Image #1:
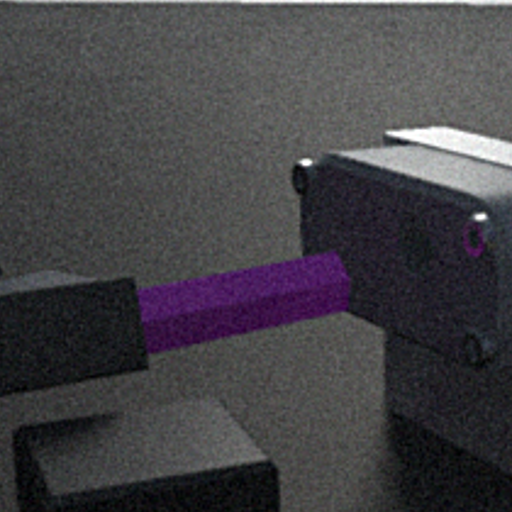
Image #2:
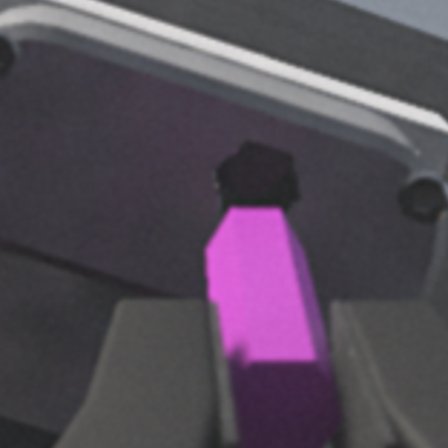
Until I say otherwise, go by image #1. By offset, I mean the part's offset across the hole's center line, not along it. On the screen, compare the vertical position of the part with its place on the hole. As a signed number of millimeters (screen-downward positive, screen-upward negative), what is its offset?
+4 mm

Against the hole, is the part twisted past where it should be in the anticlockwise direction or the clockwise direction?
anticlockwise

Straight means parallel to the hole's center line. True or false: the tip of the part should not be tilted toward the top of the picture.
True

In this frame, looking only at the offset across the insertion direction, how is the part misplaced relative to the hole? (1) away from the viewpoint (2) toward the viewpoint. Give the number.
1

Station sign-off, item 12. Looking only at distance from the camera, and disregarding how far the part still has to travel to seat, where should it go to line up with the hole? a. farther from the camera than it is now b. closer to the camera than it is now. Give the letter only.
b
